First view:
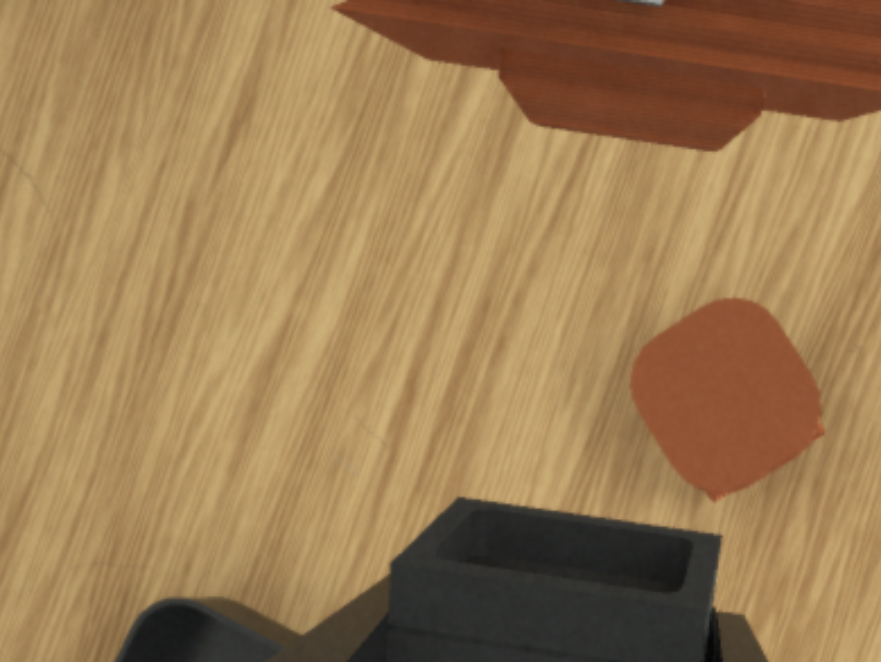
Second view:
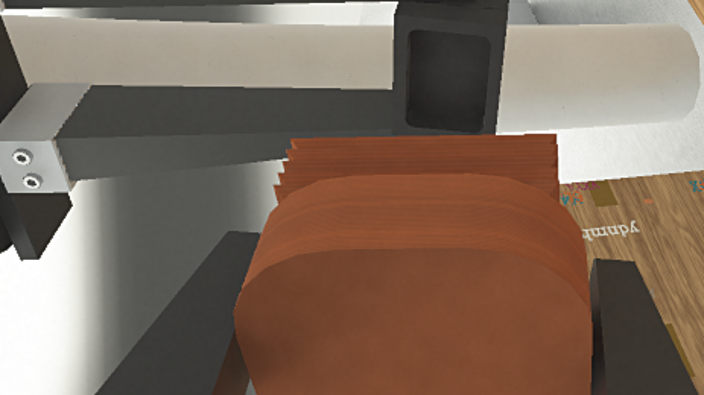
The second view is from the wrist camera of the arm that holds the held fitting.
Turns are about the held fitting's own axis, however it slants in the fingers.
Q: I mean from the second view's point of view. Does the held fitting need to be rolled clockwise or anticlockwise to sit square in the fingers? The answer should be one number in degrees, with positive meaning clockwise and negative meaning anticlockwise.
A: 7
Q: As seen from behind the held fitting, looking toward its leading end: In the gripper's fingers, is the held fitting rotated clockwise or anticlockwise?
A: anticlockwise
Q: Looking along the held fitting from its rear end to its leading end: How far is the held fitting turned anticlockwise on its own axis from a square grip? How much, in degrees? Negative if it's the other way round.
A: 7
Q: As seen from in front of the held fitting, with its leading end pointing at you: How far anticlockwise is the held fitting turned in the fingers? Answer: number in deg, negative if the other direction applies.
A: -7
